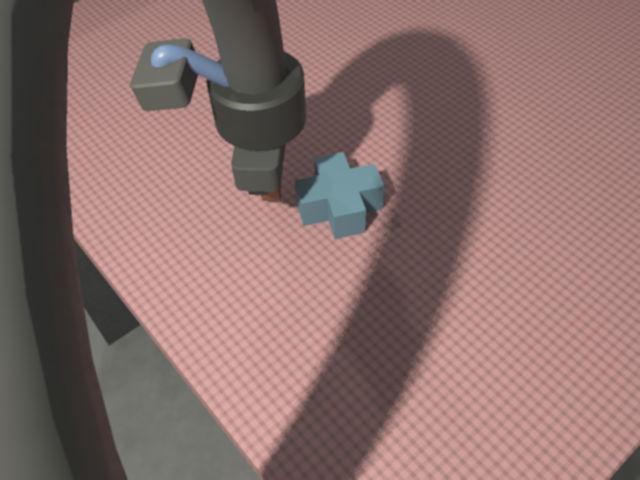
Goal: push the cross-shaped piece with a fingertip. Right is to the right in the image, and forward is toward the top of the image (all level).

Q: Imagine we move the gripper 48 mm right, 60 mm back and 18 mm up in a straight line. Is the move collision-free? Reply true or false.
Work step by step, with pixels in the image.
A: Path of the gripper's tip: [272, 198] to [325, 238]
Height above the table: 9 mm to 27 mm
After 27 mm, a finger hits the cross-shaped piece at [298, 189].
Answer: false
